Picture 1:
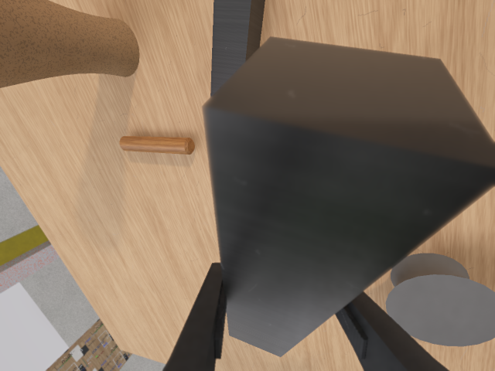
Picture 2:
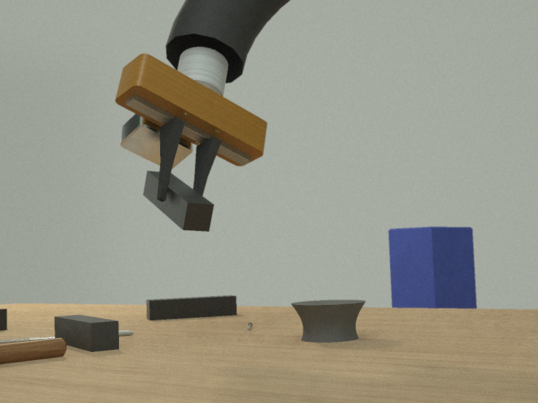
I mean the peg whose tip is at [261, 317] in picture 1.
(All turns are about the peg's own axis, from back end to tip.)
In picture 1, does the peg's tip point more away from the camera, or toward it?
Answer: Away
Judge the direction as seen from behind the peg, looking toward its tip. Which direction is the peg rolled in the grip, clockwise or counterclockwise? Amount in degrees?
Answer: Clockwise, 19°
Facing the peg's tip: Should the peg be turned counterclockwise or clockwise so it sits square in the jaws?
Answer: Clockwise
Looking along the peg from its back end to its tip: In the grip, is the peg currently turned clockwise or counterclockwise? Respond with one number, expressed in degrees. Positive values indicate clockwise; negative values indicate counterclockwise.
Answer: 19
